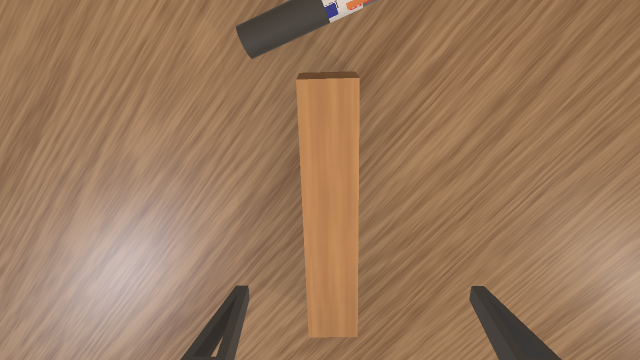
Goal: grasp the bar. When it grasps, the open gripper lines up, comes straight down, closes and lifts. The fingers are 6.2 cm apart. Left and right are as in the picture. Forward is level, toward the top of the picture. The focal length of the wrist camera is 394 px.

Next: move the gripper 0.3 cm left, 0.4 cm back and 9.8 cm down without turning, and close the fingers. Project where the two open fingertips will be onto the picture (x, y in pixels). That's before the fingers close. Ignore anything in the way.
(277, 178) and (397, 178)

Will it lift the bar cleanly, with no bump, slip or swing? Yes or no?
Yes
